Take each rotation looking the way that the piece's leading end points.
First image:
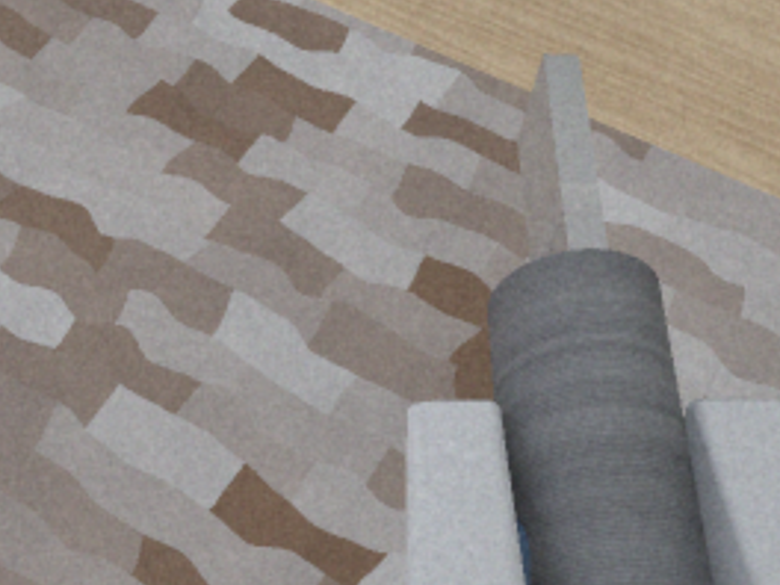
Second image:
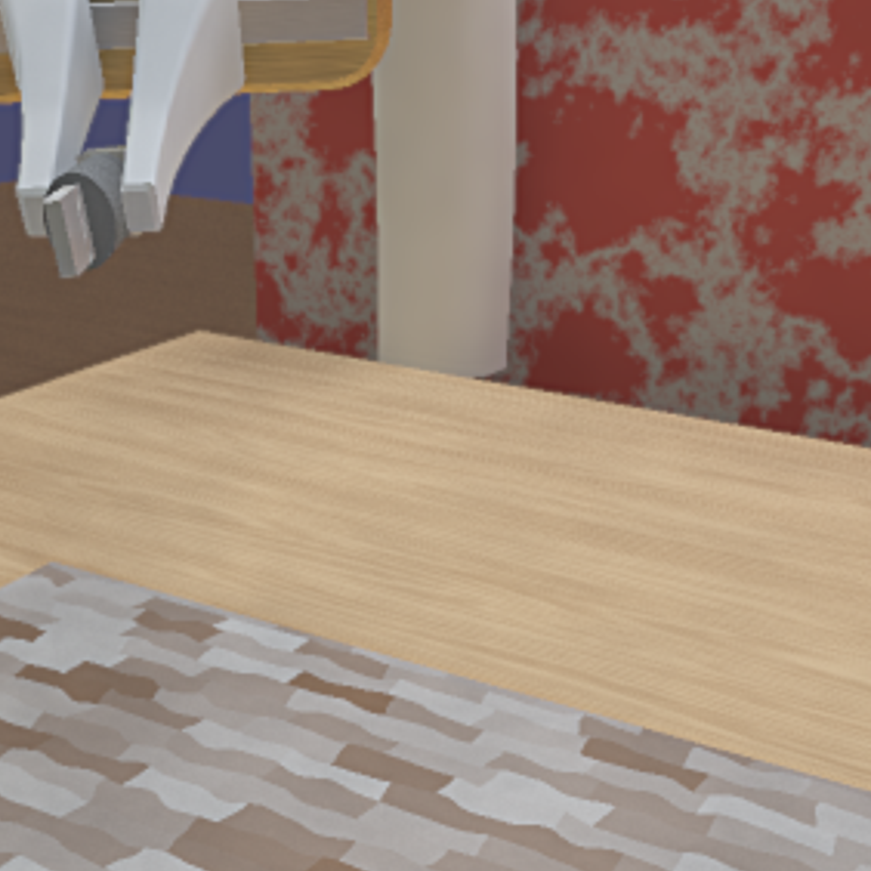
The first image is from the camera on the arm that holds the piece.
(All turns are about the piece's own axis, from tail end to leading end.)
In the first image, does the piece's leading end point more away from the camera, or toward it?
away
